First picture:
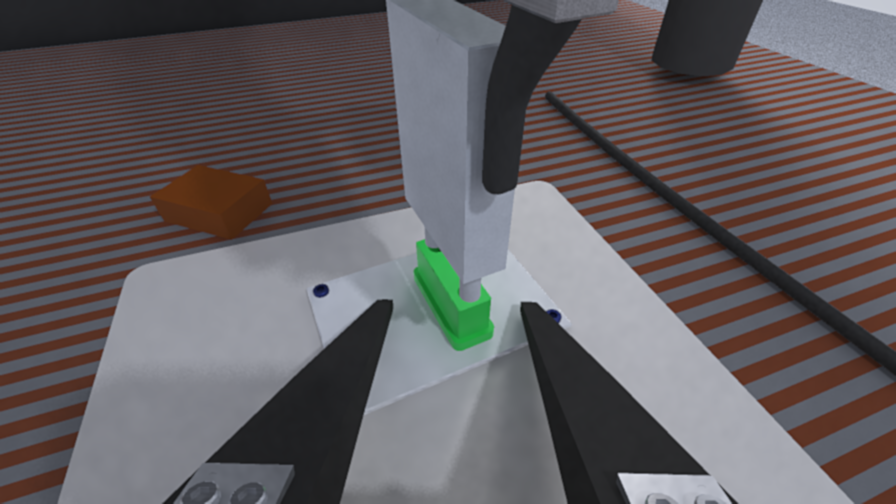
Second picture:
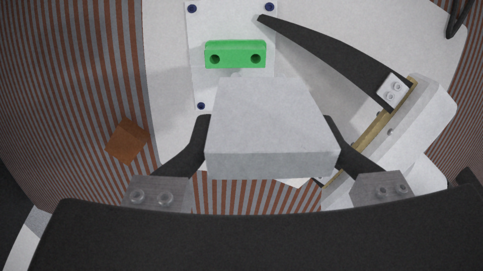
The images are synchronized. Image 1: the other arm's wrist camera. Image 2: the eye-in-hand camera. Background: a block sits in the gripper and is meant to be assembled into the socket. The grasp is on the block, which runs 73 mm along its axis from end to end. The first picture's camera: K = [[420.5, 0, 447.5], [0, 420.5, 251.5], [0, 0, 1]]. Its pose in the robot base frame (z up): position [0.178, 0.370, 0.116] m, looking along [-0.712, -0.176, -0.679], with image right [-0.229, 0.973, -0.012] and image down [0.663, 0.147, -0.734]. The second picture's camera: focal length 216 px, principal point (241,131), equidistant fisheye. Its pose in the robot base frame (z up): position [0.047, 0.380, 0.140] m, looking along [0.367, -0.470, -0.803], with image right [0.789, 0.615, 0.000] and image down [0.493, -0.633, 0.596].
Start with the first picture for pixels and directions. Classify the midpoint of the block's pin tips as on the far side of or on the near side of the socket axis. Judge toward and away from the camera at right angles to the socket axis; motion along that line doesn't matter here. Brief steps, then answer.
The first picture: tip at (451,267), socket at (450,267)
The second picture: tip at (258,76), socket at (235,58)
Let g be the gap along the axis, d the offset away from the first picture's camera, and s the offset to the right in the first picture
s ≈ 0.0 mm
In the first picture it looks 0.0 mm out along the axis: 0.71 g + 0.71 d = 0.0
In the second picture it looks 14.7 mm across the axis (right is positive): -0.94 d + 0.33 s = 14.7
Solving: g = 15.6 mm, d = -15.6 mm
Answer: Near side
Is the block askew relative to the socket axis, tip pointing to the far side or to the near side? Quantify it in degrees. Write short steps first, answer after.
If it were straight, the block would be seen about 45° from end-on
It's seen about 45° from end-on
Its rear end leans 45 - 45 = 0°
Answer: 0°
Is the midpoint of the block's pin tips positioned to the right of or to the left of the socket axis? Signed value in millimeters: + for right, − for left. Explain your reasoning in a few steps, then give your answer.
Tip at (451,267), socket at (450,267)
Gap along the axis ≈ 15.5 mm
Pushed straight in, it lands at (451,299)
Its miss has a component of 0.0 px right
Scale that way ≈ 2.76 px/mm
Offset = 0.0 / 2.76 = 0.0 mm
Answer: 0.0
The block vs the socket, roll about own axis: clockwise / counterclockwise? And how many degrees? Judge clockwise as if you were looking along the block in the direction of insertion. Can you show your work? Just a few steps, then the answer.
Across its tip, its midline runs from (442,270) to (459,264)
Matched to the socket, that would run from (442,270) to (459,264)
So it's rolled about 0°
Answer: 0°
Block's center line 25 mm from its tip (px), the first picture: (450,205)
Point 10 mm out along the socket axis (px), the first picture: (450,248)
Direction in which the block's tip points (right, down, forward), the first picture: [0.01, 0.73, 0.68]
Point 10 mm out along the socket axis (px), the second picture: (234,63)
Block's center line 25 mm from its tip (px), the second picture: (261,95)
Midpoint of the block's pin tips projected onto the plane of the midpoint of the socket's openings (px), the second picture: (256,68)
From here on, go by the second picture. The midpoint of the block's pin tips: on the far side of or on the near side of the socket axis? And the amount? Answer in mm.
7.4 mm to the far side
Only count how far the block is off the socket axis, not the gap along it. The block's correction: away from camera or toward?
Toward the camera.
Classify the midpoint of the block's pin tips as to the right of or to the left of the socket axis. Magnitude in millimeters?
13.6 mm right
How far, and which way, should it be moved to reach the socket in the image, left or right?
13.6 mm left
